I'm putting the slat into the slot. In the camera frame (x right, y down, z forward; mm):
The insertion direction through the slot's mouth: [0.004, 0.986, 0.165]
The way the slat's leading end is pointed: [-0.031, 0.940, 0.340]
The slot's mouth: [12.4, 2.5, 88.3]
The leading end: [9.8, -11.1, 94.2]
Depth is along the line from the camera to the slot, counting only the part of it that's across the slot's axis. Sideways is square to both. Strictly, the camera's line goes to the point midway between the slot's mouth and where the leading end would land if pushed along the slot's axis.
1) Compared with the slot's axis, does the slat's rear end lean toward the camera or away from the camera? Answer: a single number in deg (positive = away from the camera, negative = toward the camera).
-10
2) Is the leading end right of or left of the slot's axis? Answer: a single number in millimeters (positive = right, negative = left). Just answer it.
-3.5
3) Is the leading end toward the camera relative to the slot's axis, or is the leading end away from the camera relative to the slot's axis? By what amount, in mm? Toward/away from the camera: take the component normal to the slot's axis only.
Away, 7.7 mm
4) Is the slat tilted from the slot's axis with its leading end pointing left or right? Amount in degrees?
Left, 3 degrees
